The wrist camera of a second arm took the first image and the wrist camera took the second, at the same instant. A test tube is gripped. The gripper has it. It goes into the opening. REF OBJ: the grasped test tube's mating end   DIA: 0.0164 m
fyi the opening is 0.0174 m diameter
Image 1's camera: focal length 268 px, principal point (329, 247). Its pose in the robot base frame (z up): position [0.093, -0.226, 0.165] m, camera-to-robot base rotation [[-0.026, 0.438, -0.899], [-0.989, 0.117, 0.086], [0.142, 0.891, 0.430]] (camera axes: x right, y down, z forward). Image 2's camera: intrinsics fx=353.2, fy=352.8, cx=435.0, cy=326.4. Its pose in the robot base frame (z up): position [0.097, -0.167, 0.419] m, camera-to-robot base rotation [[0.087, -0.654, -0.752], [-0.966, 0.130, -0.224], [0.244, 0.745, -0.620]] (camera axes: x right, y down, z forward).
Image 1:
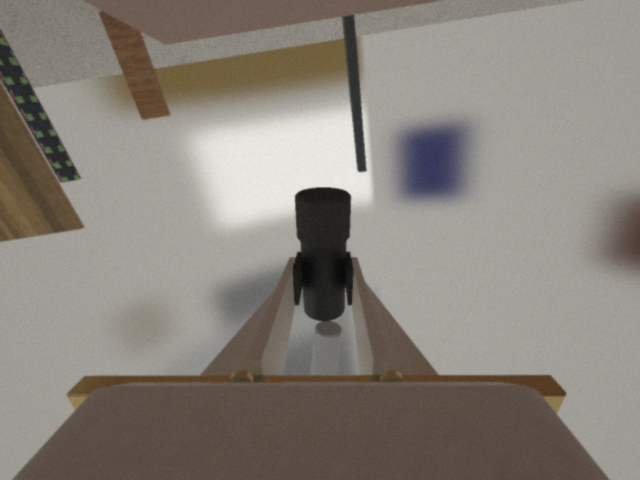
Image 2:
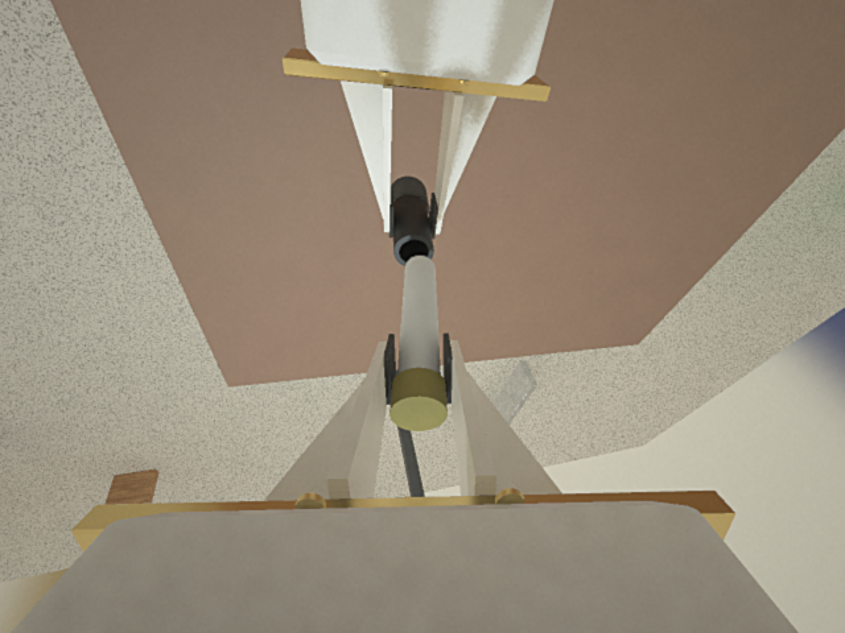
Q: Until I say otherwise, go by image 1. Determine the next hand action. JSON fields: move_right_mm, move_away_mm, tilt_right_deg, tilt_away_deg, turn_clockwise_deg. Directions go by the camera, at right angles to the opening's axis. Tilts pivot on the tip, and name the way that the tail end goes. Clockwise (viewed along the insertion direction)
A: {"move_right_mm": -2.5, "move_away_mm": 0.5, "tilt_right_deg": 6, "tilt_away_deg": 8, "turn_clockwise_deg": 0}
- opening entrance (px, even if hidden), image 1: (324, 307)
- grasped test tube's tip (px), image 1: (328, 327)
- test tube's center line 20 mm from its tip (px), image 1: (325, 355)
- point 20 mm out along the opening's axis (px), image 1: (324, 334)
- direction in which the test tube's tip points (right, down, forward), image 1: [0.09, -0.95, -0.30]
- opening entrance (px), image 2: (413, 252)
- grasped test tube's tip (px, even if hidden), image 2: (420, 268)
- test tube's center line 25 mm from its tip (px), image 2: (419, 294)
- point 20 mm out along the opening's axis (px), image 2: (416, 275)
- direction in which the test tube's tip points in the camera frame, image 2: [-0.03, -0.65, 0.76]
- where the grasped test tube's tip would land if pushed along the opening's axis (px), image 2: (418, 251)
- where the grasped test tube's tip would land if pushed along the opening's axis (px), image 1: (328, 307)
